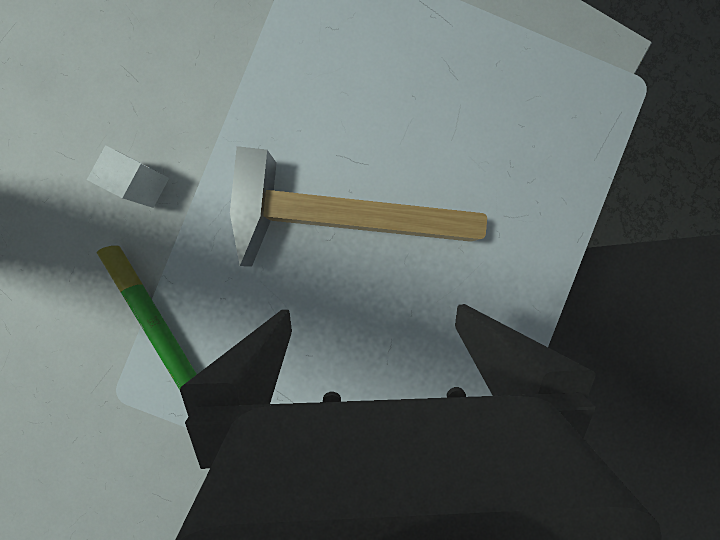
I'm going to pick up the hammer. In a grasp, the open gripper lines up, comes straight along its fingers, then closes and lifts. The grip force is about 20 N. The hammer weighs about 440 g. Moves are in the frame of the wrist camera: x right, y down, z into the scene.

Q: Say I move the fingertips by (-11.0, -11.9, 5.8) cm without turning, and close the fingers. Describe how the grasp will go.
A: The fingers miss it, and close on air.

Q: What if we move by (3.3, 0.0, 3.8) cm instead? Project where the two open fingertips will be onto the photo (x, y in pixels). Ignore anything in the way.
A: (353, 309) and (482, 305)

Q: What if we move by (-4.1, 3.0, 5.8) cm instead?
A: (258, 344) and (374, 340)

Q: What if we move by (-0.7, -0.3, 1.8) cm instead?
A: (287, 310) and (434, 306)
